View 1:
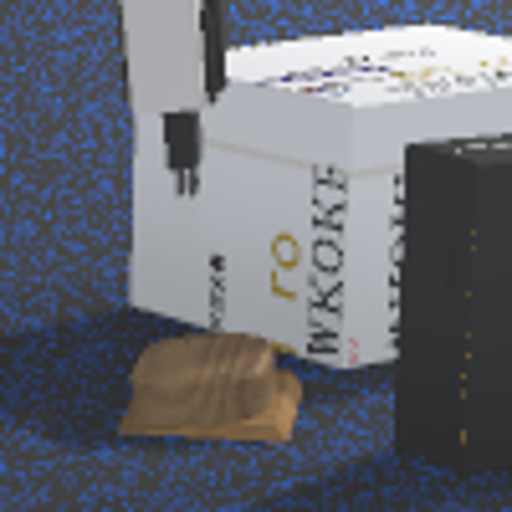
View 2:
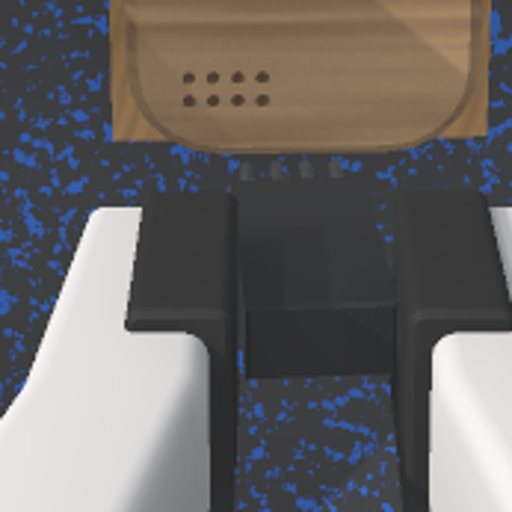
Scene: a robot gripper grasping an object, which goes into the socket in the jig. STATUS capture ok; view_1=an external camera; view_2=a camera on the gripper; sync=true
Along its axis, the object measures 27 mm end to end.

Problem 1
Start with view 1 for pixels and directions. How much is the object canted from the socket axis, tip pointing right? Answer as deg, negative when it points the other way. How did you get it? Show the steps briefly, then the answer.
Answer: Tip at (188, 192)
10 mm back along its center line: (184, 143)
If it were straight, that would be at (184, 143)
The difference has a component of 0.5 px left
At about 5.01 px/mm, that's 0.5 / 5.01 = 0.1 mm
Its tail end leans asin(0.1 / 10) = 1° that way, so its tip points right
Final answer: 1

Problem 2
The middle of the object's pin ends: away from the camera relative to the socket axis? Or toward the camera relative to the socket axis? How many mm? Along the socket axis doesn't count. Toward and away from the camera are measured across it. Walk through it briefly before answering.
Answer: View 1: tip at (188, 192), socket at (178, 346)
View 2: tip at (290, 179), socket at (225, 90)
Let g be the gap along the axis, d the offset away from view 1's camera, and s the offset to the right in view 1
s ≈ 4.9 mm
In view 1 it looks 30.8 mm out along the axis: 0.97 g + 0.24 d = 30.8
In view 2 it looks 5.5 mm across the axis (right is positive): -0.99 d - 0.13 s = 5.5
Solving: g = 33.3 mm, d = -6.2 mm
Final answer: 6.2 mm toward

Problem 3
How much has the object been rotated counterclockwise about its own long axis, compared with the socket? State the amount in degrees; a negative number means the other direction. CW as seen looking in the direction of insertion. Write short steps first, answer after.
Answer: Across its tip, its midline runs from (180, 192) to (197, 191)
Matched to the socket, that would run from (180, 192) to (197, 191)
So it's rolled about 0°
Final answer: 0

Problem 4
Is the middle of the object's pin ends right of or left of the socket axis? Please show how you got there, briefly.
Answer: Tip at (188, 192), socket at (178, 346)
Gap along the axis ≈ 33.2 mm
Pushed straight in, it lands at (202, 352)
Its miss has a component of 24.2 px right
Scale that way ≈ 4.93 px/mm
Offset = 24.2 / 4.93 = 4.9 mm
Final answer: right

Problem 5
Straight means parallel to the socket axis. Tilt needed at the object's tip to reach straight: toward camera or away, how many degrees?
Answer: Toward, 3°

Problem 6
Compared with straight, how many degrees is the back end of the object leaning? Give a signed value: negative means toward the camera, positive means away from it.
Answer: -3°
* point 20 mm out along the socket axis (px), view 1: (169, 251)
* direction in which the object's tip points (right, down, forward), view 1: [0.12, 0.97, 0.23]
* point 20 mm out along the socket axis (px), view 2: (226, 173)
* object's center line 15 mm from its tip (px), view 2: (306, 262)
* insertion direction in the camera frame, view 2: [-0.03, -0.27, 0.96]
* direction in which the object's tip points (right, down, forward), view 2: [-0.08, -0.27, 0.96]
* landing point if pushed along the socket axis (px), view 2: (279, 38)
